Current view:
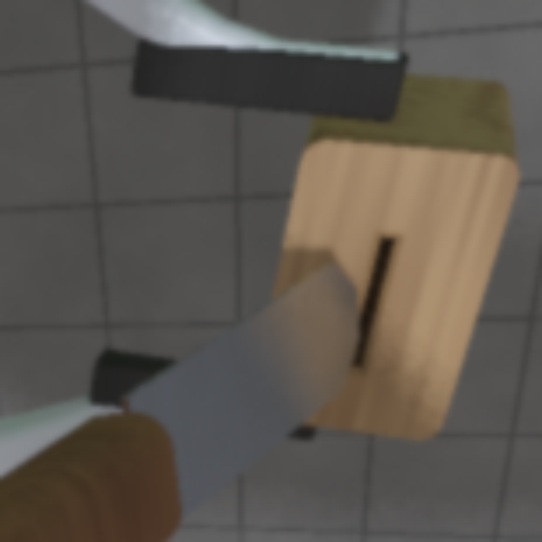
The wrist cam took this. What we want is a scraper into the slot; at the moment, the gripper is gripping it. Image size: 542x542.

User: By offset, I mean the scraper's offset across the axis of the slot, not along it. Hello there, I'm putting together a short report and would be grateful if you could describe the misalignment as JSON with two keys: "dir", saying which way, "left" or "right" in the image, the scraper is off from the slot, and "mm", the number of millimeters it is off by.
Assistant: {"dir": "left", "mm": 1.9}

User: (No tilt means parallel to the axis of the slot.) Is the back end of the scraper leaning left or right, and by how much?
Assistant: Left, 19°

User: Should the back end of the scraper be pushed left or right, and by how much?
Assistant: Right, 19°

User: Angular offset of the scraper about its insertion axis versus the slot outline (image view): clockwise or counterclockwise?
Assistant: counterclockwise

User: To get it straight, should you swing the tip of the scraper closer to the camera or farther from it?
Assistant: closer
